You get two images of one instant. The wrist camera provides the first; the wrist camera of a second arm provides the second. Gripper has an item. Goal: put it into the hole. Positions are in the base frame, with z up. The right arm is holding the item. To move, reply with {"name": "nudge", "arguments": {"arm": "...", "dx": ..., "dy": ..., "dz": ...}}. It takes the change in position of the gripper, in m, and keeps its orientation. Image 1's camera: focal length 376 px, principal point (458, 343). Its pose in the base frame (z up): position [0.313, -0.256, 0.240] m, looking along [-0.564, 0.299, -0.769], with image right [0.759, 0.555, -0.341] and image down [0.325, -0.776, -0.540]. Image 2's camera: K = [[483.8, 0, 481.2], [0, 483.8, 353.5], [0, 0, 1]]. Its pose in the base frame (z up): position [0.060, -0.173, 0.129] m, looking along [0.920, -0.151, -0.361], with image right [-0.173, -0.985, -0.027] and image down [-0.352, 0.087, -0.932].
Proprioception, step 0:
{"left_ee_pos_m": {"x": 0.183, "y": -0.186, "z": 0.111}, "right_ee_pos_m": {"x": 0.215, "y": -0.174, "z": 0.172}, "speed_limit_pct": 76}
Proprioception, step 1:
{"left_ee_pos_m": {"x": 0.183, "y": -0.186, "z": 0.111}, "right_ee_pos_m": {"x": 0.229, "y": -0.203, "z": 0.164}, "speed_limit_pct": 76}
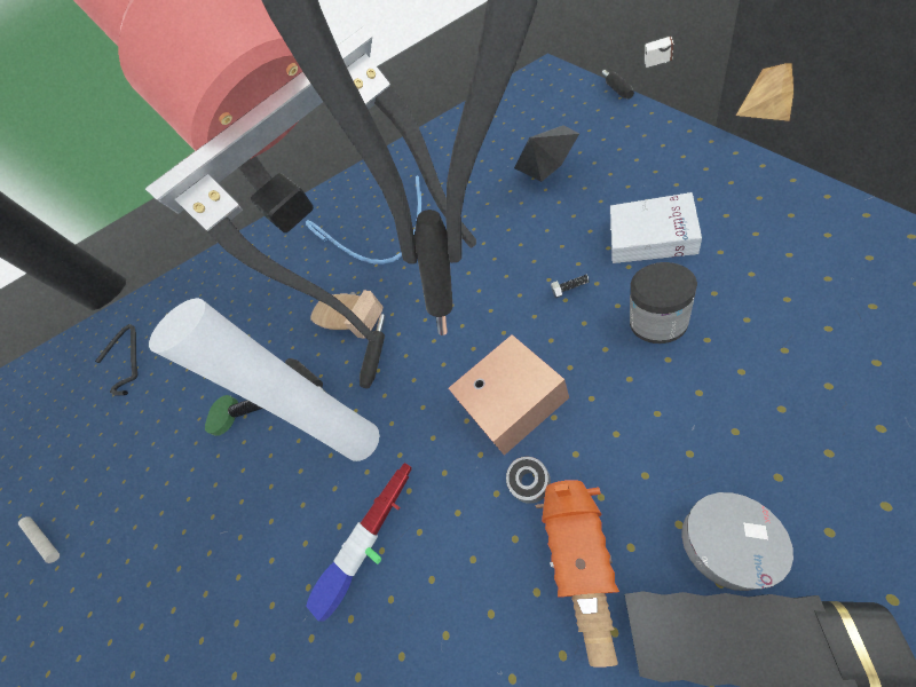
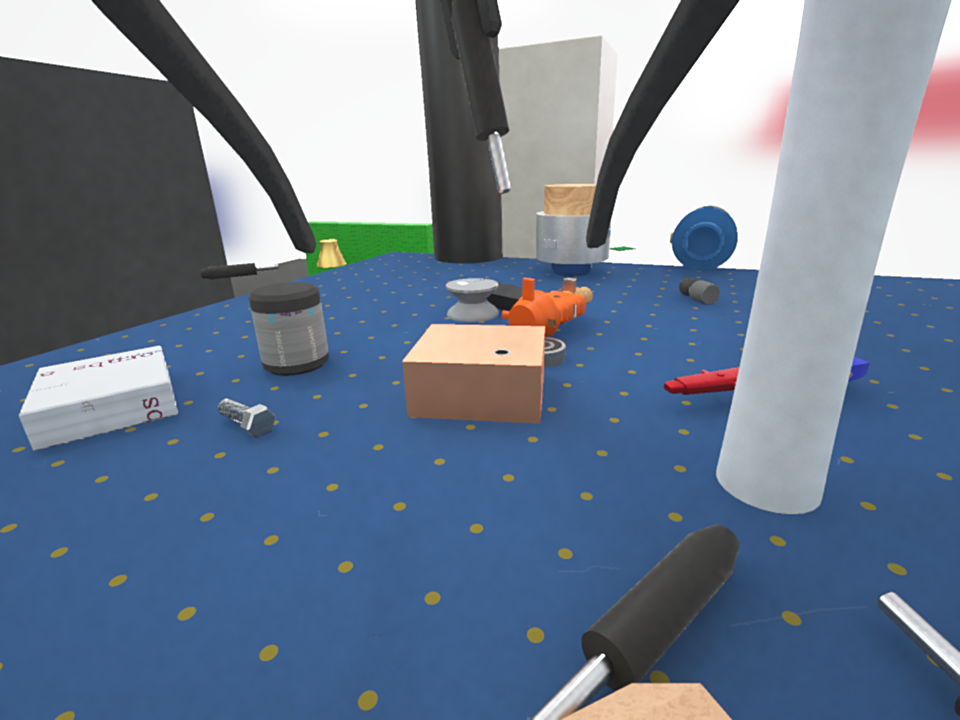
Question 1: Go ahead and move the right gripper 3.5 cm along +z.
{"name": "nudge", "arguments": {"arm": "right", "dx": 0.000, "dy": 0.000, "dz": 0.035}}
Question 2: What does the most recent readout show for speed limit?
76%
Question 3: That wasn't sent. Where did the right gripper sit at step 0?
{"x": 0.215, "y": -0.174, "z": 0.172}
